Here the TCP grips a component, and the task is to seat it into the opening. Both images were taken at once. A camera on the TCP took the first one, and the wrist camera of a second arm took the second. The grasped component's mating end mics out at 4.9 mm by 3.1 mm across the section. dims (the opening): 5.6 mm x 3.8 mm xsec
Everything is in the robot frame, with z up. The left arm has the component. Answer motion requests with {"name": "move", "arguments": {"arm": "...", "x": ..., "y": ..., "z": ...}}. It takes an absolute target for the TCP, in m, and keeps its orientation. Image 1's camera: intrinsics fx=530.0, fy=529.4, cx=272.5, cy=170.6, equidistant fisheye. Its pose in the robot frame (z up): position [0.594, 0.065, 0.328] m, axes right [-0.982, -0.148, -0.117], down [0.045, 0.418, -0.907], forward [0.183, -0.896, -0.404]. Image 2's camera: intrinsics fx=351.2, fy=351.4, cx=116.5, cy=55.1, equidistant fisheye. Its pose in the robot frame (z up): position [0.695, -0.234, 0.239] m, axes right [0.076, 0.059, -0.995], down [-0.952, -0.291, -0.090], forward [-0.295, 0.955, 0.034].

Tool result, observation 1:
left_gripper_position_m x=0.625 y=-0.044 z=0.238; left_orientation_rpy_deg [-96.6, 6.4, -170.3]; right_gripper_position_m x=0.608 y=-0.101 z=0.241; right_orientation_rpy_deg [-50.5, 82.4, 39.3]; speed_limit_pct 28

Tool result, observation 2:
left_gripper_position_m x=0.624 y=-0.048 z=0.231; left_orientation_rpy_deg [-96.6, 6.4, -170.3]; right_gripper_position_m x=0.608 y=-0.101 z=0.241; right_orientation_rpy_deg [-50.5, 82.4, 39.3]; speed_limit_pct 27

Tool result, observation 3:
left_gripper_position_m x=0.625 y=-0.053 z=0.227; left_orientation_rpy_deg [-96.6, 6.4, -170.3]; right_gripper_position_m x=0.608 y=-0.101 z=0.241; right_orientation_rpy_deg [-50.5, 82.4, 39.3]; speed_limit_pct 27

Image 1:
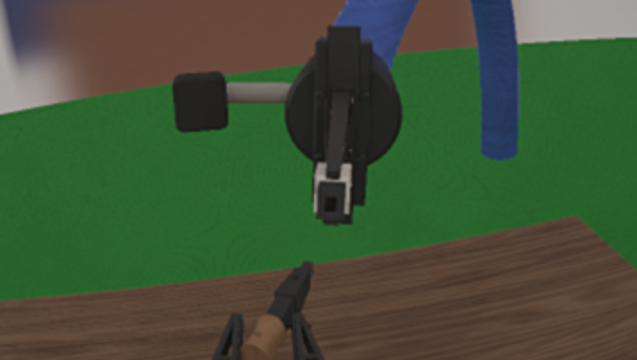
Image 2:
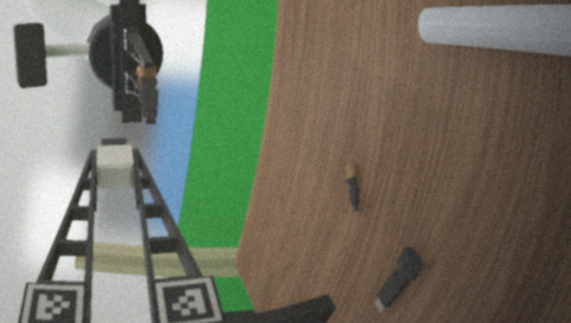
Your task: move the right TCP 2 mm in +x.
{"name": "move", "arguments": {"arm": "right", "x": 0.610, "y": -0.101, "z": 0.241}}
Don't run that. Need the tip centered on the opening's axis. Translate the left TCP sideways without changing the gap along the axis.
{"name": "move", "arguments": {"arm": "left", "x": 0.617, "y": -0.054, "z": 0.244}}
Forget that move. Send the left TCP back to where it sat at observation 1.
{"name": "move", "arguments": {"arm": "left", "x": 0.625, "y": -0.044, "z": 0.238}}
